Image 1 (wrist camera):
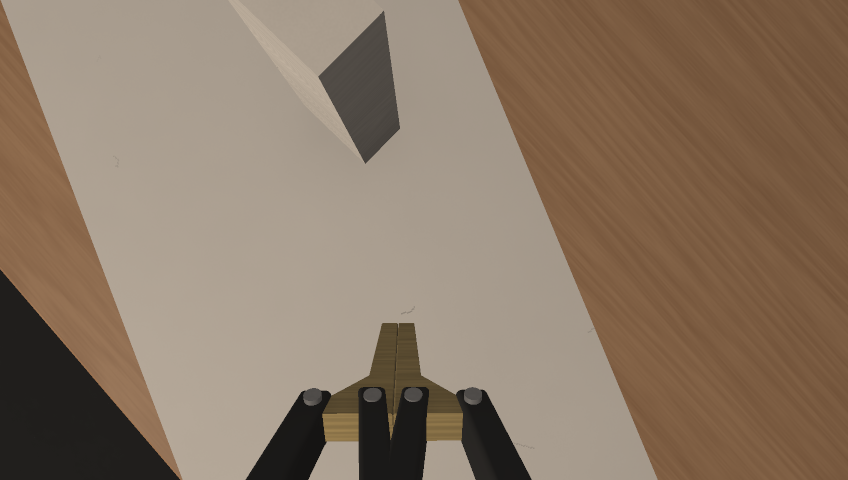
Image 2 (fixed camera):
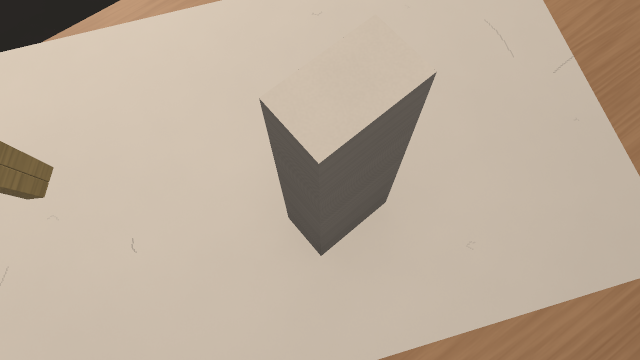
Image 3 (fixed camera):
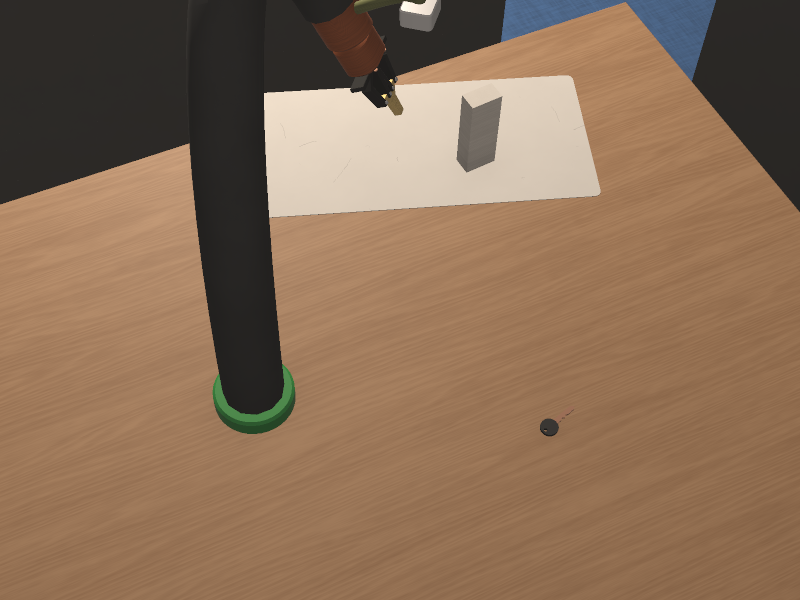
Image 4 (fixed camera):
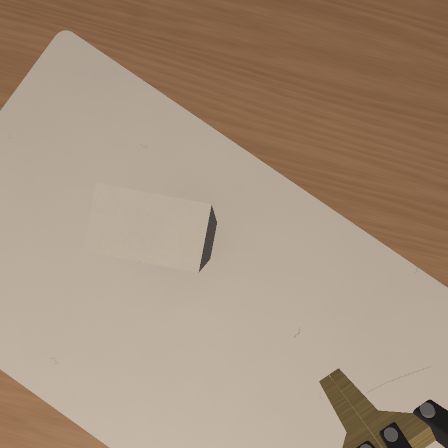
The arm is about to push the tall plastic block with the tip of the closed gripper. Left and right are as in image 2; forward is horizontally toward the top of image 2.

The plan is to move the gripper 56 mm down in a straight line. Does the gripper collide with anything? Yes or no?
No
